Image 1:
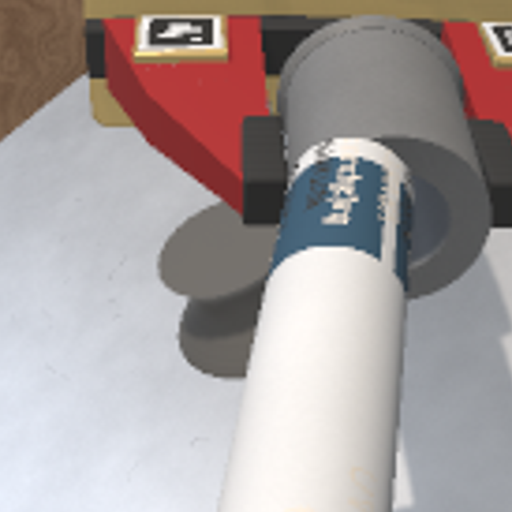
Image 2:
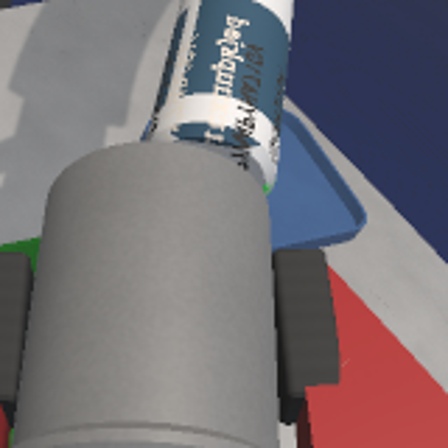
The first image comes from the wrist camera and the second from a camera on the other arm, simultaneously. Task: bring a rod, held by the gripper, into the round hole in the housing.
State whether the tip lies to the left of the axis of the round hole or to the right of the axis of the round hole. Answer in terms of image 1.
left
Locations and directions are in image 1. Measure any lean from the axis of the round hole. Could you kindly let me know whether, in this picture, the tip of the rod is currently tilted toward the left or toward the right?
The tip is tilted toward the right.
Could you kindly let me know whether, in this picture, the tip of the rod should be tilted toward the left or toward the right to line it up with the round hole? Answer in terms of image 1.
The tip should be tilted toward the left.
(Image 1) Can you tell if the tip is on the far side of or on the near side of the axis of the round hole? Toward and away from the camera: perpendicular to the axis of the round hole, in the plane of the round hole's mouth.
near side
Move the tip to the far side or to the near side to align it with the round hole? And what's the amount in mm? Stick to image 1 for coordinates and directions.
far side, 8.4 mm
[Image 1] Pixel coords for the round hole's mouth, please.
(391,223)
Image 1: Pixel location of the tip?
(352,186)
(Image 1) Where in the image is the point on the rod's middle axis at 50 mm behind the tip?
(318,423)
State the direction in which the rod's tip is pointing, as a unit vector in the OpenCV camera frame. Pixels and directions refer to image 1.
[0.13, -0.74, 0.66]
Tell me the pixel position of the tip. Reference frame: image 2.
(207,177)
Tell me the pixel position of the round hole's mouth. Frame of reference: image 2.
(157,216)
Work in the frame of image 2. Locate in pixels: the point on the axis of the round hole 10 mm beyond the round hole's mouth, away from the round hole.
(159,162)
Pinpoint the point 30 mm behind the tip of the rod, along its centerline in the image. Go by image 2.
(232,34)
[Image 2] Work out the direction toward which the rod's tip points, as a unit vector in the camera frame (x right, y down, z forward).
[-0.18, 0.76, -0.62]
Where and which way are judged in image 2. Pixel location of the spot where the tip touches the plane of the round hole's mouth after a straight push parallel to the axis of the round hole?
(207,184)
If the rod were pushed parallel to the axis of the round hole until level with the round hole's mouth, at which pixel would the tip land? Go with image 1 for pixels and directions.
(351,182)
